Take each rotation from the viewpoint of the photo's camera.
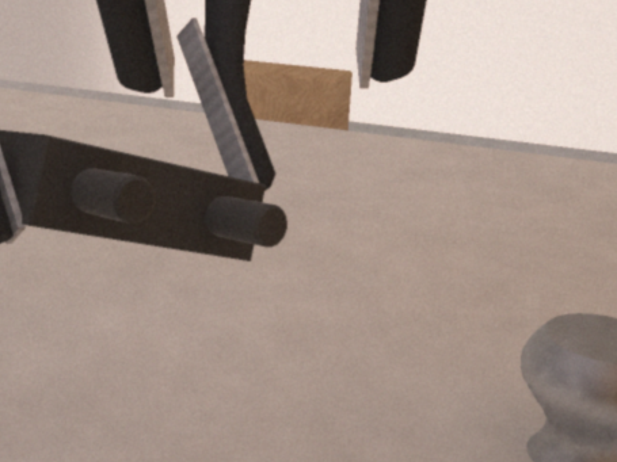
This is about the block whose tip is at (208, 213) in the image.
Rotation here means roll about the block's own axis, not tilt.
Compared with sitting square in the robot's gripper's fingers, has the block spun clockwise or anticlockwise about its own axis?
clockwise
